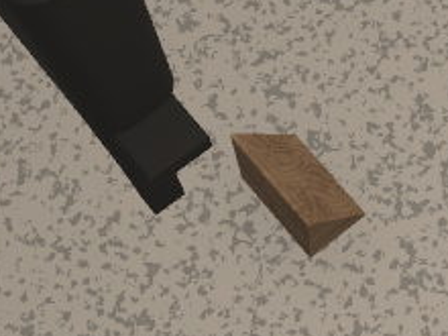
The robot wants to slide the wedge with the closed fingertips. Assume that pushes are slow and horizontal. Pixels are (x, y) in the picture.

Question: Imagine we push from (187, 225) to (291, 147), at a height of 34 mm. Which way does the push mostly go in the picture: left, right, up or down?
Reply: right

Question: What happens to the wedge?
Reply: It slides, and turns clockwise by about 40° (seen from above).
